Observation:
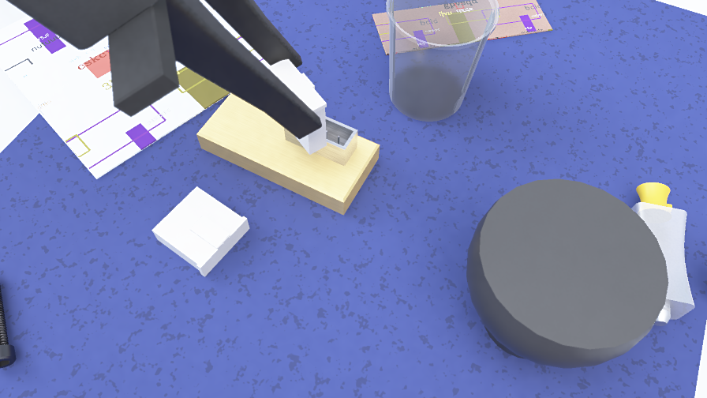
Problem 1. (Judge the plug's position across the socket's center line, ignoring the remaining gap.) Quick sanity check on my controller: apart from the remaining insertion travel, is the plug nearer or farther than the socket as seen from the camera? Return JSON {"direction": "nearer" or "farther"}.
{"direction": "nearer"}
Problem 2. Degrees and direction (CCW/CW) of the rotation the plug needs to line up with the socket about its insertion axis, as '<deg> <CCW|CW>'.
27 CCW
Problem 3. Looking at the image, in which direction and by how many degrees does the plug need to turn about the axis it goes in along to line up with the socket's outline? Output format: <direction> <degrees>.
counterclockwise 27
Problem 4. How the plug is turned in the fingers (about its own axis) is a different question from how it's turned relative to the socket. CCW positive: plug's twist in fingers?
+19°
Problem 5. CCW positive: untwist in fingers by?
-19°
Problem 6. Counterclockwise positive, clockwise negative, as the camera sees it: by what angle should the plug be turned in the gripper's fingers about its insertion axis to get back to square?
-19°
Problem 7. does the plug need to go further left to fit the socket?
no
